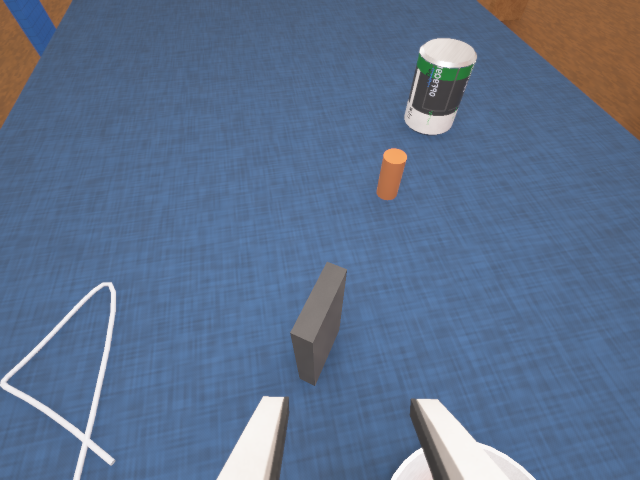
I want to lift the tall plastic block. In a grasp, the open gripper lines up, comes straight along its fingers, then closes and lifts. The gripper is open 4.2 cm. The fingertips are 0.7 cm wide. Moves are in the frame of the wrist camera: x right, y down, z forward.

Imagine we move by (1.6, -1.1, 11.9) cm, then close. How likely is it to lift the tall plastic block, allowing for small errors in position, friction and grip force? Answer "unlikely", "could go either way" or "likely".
unlikely

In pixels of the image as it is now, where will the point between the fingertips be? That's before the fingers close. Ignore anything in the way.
(357, 307)

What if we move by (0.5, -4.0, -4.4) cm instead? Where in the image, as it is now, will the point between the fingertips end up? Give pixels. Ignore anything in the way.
(391, 323)

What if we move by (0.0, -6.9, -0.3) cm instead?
(350, 206)

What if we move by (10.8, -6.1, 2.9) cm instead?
(592, 232)

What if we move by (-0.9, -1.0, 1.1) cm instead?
(324, 365)
